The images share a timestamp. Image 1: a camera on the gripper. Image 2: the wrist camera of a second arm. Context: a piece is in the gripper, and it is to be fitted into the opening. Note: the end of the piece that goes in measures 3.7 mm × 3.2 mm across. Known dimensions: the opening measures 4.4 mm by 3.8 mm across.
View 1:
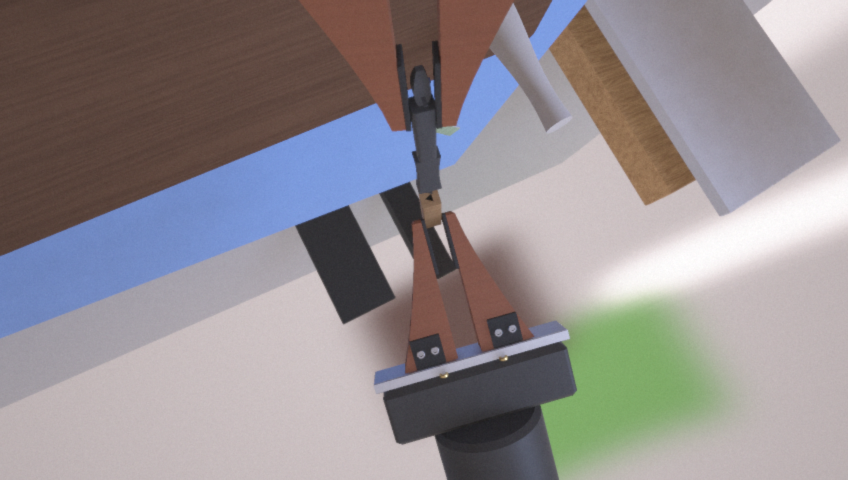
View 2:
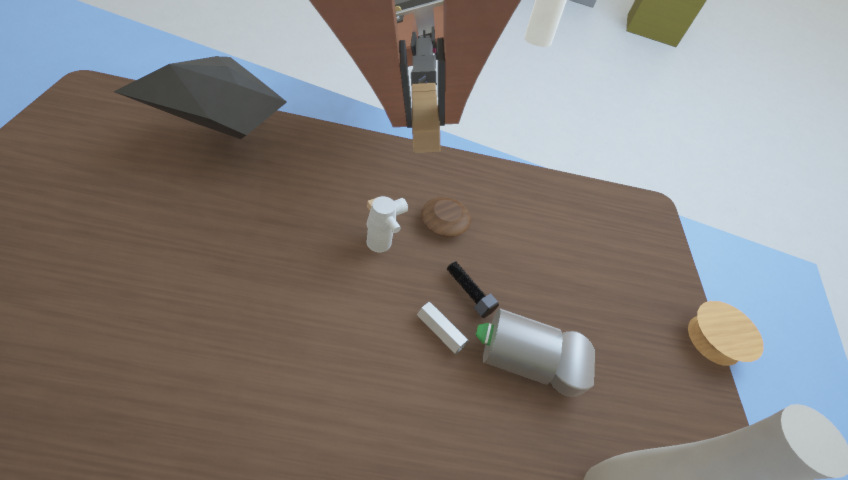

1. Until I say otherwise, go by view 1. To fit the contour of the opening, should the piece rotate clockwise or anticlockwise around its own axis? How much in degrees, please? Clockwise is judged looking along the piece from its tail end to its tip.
Can't tell exactly from this view: somewhere between 10° clockwise and 18° anticlockwise. I'd look again from closer, or from another side.
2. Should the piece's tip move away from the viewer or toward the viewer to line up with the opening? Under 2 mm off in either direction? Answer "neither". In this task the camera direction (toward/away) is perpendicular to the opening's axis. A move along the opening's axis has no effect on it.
neither
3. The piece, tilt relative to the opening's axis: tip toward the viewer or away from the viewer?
toward
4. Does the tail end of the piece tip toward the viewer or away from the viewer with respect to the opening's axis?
away
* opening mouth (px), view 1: (429, 198)
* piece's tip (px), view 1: (429, 191)
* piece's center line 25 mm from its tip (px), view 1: (426, 162)
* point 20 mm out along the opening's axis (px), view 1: (428, 182)
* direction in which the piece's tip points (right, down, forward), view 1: [0.05, 0.39, 0.92]
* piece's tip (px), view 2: (423, 83)
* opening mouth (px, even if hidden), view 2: (424, 94)
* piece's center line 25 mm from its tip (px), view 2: (424, 65)
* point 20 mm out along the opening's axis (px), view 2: (423, 72)
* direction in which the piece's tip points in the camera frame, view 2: [-0.01, 0.61, -0.79]
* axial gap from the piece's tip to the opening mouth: 9.3 mm
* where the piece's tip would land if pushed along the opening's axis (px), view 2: (424, 93)
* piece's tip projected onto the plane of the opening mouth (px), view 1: (429, 198)
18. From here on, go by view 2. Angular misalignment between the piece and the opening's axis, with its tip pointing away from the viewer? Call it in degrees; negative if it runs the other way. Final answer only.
-8
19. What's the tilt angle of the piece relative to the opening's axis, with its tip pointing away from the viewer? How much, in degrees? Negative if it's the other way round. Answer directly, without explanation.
-8
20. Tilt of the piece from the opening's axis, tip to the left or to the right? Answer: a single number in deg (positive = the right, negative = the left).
-2
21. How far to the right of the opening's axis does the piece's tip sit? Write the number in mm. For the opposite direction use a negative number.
0.0
